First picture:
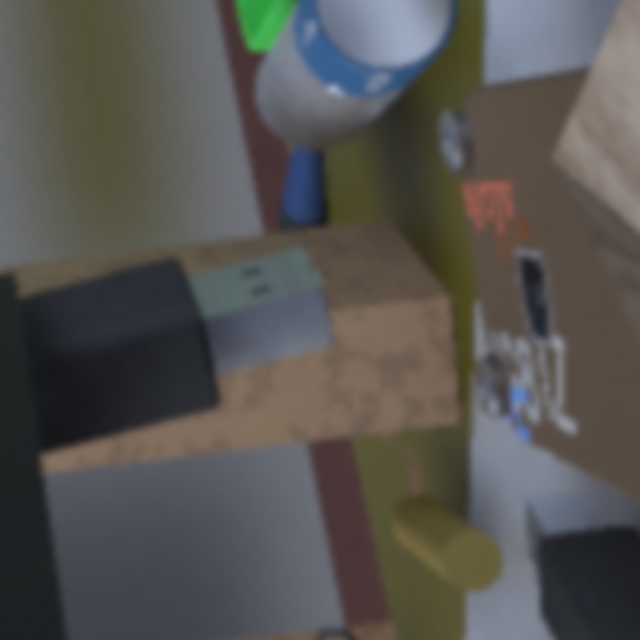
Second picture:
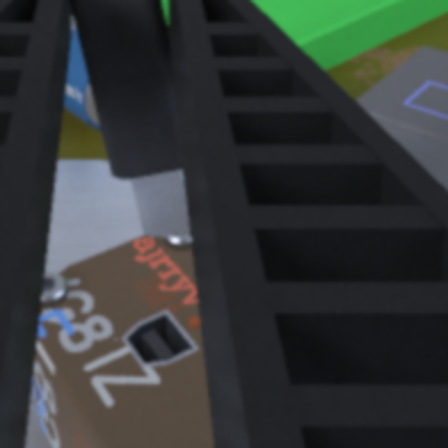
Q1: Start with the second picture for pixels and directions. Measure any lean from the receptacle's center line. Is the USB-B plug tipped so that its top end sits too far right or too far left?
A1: left
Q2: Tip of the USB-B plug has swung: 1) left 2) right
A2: 2
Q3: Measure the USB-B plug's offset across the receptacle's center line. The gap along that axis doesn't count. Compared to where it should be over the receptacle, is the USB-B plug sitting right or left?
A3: right
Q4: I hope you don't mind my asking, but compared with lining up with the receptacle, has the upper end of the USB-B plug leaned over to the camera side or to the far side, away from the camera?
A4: Camera side
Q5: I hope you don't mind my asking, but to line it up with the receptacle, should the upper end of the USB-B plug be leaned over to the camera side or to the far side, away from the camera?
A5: Far side
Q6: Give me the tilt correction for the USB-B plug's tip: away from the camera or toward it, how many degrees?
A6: Toward the camera, 3.1°
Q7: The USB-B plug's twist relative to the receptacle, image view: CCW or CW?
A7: CW
